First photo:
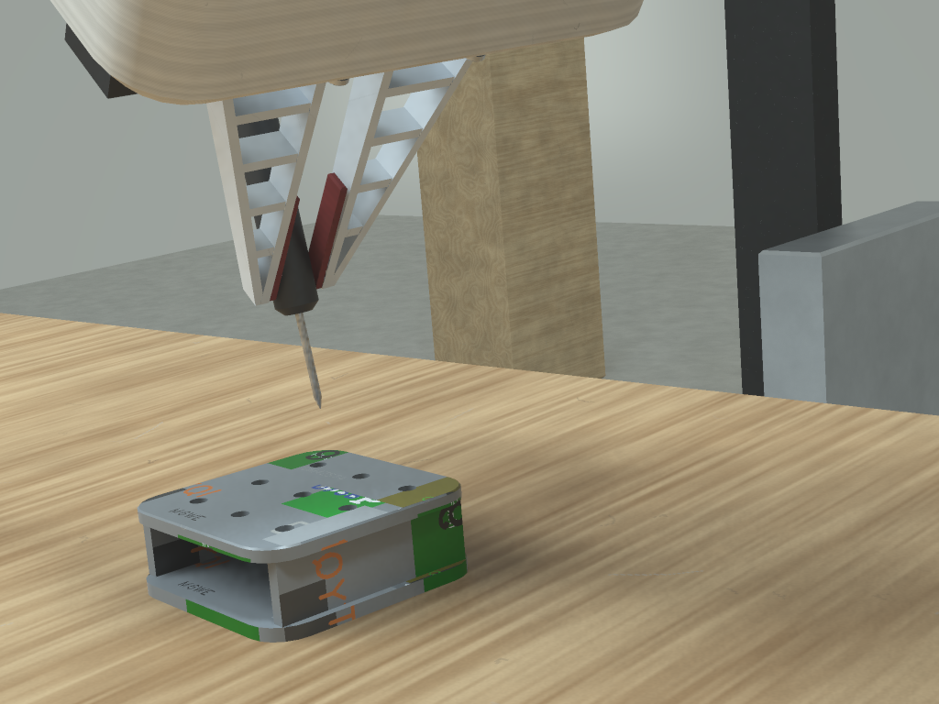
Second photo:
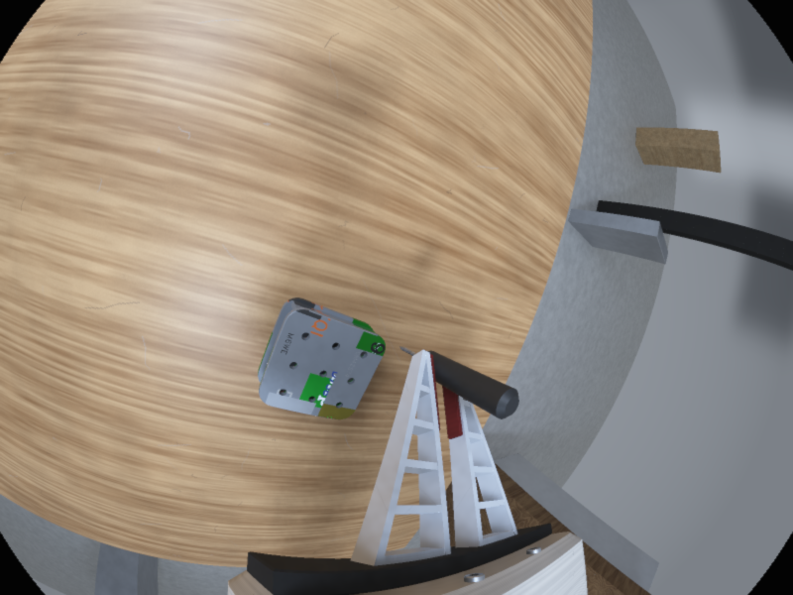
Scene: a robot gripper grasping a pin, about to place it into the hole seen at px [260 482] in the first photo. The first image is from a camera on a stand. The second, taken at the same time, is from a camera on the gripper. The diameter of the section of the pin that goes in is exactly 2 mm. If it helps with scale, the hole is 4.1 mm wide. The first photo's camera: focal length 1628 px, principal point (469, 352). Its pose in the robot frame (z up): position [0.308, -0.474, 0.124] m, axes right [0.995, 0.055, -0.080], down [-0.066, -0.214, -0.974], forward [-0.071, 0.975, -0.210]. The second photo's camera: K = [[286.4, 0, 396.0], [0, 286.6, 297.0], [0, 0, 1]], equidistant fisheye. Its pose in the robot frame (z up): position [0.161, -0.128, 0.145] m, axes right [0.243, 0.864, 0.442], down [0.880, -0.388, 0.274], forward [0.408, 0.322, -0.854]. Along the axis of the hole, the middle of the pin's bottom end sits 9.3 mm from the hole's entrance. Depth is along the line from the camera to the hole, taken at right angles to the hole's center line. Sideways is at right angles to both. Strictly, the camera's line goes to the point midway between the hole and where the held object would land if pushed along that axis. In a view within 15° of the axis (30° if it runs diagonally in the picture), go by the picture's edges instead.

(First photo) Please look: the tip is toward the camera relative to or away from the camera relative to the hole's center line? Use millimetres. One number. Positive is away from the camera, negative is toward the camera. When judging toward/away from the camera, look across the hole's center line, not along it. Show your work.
The first photo: tip at (320, 408), hole at (260, 482)
The second photo: tip at (399, 346), hole at (336, 346)
Let g be the gap along the axis, d the offset away from the first photo's camera, and s the offset to the right in the first photo
s ≈ 15.9 mm
In the first photo it looks 16.1 mm out along the axis: 0.96 g + 0.27 d - 0.01 s = 16.1
In the second photo it looks 27.3 mm across the axis (right is positive): 1.0 d + 0.06 s = 27.3
Solving: g = 9.5 mm, d = 26.3 mm
Answer: 26.3

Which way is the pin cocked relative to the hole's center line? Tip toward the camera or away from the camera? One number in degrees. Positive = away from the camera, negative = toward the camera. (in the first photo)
-6

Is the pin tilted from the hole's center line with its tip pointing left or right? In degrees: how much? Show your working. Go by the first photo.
Tip at (320, 408)
50 mm back along its center line: (275, 208)
If it were straight, that would be at (299, 206)
The difference has a component of 24.2 px left
At about 4.19 px/mm, that's 24.2 / 4.19 = 5.8 mm
Its back end leans asin(5.8 / 50) = 7° that way, so its tip points right
Answer: Right, 7 degrees

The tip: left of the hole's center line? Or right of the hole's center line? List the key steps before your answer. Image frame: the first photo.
Tip at (320, 408), hole at (260, 482)
Gap along the axis ≈ 9.3 mm
Pushed straight in, it lands at (324, 445)
Its miss has a component of 67.5 px right
Scale that way ≈ 4.23 px/mm
Offset = 67.5 / 4.23 = 16.0 mm
Answer: Right
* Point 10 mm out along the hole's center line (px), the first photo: (255, 440)
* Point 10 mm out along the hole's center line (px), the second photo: (341, 355)
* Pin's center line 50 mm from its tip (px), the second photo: (464, 381)
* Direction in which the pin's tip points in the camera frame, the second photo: [-0.47, -0.12, 0.87]
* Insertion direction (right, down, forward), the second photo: [-0.44, -0.27, 0.85]
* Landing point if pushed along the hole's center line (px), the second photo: (391, 339)

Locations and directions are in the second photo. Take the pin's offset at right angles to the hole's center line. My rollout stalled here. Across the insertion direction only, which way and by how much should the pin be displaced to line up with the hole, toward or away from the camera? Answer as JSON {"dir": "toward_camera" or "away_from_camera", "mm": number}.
{"dir": "toward_camera", "mm": 18.8}
